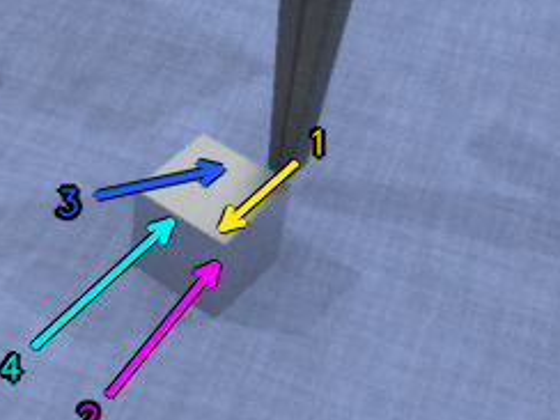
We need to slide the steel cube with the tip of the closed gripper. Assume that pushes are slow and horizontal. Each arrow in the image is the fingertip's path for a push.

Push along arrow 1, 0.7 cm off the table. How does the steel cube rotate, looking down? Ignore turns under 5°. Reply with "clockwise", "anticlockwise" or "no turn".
no turn
